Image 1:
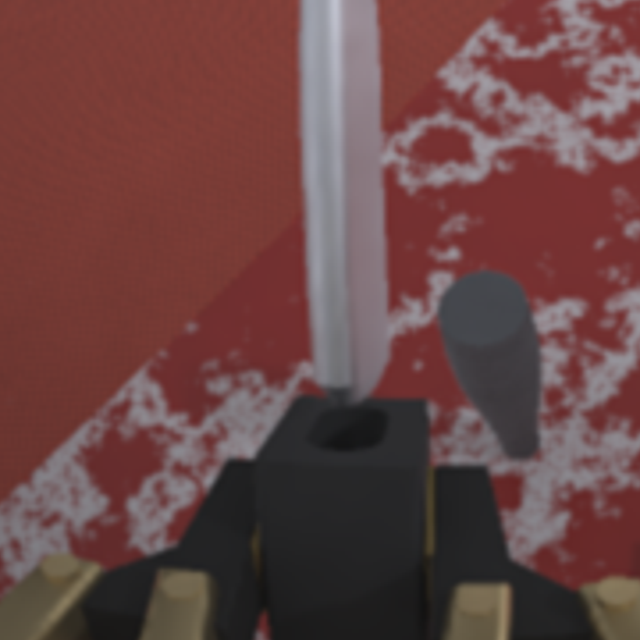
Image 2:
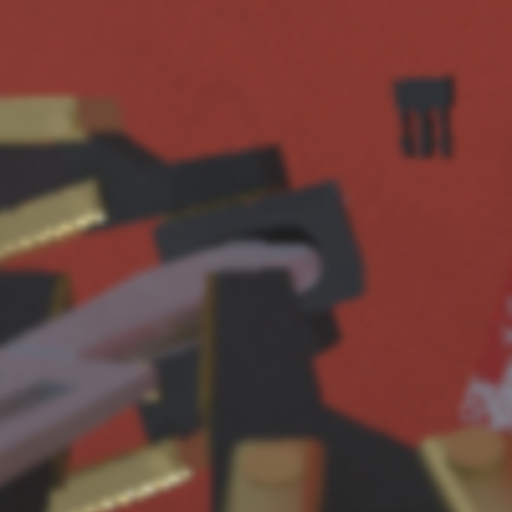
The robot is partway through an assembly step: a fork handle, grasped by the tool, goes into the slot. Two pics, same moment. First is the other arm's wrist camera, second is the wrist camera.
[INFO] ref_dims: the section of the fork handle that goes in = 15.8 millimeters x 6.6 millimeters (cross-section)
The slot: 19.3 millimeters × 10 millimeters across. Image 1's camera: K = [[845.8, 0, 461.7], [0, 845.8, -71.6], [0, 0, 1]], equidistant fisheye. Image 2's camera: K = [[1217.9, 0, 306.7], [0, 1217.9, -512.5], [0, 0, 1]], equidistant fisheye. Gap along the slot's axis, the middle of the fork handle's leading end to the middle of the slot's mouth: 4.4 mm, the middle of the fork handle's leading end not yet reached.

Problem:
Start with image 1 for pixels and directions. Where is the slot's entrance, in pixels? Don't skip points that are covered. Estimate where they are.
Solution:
[349, 427]

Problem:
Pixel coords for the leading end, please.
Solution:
[354, 392]

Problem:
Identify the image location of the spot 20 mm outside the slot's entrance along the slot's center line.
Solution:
[345, 287]

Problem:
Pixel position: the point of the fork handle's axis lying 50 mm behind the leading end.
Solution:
[340, 31]

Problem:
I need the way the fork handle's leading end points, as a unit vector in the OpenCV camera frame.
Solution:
[0.03, 0.99, -0.14]

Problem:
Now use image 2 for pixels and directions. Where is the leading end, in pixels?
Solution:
[272, 263]

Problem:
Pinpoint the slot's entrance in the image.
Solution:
[257, 262]

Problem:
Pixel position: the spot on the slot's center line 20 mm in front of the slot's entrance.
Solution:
[245, 272]

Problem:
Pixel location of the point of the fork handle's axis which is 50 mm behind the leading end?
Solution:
[189, 301]

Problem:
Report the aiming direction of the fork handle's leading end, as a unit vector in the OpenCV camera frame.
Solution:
[0.16, 0.51, 0.85]

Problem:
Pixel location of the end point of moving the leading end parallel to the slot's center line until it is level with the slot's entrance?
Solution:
[274, 261]

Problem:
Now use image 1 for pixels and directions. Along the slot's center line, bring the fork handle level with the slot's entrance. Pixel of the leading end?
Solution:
[355, 421]

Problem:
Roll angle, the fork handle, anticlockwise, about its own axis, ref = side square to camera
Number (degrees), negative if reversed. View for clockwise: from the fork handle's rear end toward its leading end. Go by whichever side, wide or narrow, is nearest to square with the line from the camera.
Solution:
-25

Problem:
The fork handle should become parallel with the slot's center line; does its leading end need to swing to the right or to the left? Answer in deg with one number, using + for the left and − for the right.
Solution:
1

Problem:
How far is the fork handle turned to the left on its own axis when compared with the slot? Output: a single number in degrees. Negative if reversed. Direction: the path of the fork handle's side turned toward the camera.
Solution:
17

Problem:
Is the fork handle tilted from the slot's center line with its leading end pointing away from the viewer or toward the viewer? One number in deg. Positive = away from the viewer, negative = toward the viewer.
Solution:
6

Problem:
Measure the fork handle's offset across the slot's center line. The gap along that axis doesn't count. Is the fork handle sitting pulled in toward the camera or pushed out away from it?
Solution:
Pushed out away from the camera, 2.5 mm.

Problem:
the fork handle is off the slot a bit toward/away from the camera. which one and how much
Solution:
away, 2.5 mm

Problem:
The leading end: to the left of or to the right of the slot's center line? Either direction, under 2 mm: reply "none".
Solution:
none
